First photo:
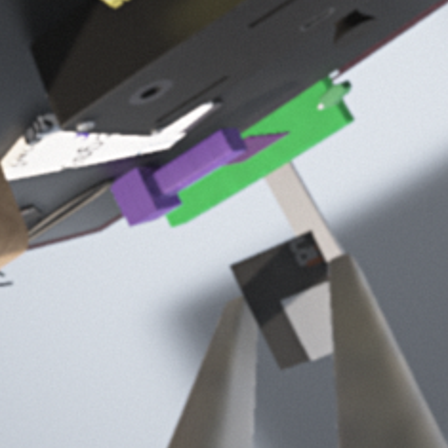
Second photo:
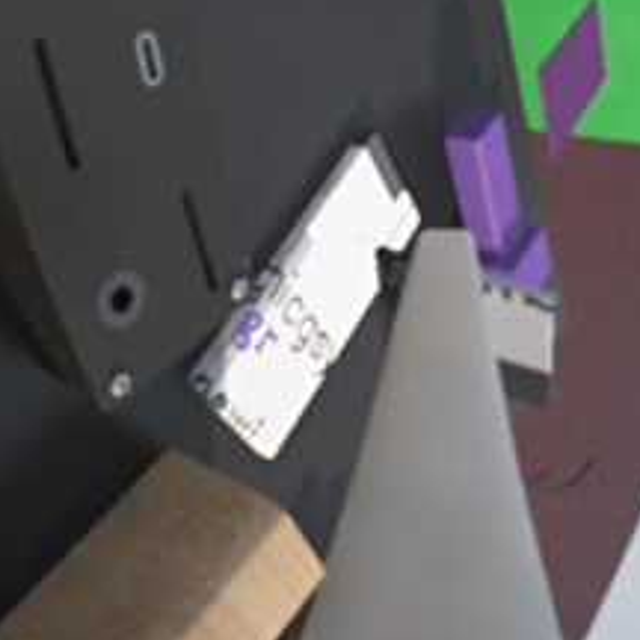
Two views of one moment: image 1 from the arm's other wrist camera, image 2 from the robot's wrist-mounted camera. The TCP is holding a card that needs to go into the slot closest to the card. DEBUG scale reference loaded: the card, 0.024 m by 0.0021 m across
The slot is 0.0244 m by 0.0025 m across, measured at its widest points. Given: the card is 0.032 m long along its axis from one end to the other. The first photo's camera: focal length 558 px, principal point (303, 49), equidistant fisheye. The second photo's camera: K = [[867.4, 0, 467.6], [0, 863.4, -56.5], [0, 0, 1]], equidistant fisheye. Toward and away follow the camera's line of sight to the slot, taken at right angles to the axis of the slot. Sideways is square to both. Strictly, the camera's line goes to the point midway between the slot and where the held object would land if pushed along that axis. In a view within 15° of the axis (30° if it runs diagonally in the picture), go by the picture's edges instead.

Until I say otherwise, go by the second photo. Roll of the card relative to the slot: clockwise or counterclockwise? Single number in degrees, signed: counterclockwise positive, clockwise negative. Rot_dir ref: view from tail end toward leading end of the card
-1
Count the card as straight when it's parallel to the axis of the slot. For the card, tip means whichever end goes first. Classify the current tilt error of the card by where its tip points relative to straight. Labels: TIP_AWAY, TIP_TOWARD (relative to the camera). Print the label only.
TIP_TOWARD
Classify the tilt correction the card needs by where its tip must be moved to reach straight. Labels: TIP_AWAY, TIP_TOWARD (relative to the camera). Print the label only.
TIP_AWAY
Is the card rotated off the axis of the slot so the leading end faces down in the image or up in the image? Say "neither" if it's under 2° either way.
Up
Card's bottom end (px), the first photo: (269, 248)
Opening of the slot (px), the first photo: (190, 100)
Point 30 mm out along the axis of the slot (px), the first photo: (242, 197)
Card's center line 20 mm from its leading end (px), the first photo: (302, 316)
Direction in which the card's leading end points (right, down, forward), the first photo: [-0.43, -0.87, 0.26]
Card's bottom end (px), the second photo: (382, 301)
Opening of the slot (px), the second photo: (199, 242)
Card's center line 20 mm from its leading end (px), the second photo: (485, 335)
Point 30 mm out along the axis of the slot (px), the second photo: (314, 280)
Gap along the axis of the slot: 0.0449 m
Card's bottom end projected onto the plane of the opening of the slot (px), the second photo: (200, 243)
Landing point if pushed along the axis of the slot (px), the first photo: (190, 100)
